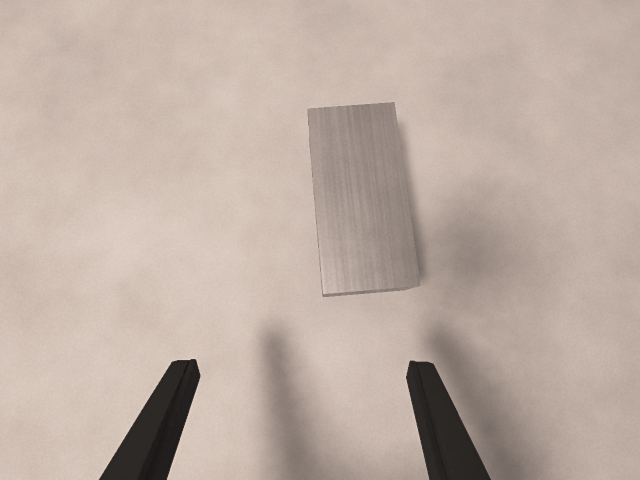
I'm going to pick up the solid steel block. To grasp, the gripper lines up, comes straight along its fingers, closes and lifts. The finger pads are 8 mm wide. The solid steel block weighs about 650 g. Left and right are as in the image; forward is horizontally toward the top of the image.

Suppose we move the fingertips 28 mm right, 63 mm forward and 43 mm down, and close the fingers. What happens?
It's held firmly, and lifts cleanly.

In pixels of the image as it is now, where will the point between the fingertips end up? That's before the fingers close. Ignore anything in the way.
[370, 207]

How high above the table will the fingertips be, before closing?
13 mm

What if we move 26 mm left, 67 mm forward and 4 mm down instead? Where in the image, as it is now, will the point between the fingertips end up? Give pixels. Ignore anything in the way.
[230, 162]

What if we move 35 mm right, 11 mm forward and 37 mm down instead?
[392, 326]

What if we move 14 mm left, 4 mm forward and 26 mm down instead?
[268, 345]

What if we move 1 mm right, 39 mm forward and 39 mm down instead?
[310, 258]

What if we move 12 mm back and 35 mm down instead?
[306, 386]

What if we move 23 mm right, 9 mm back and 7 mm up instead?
[385, 404]

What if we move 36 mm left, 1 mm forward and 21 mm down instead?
[203, 355]
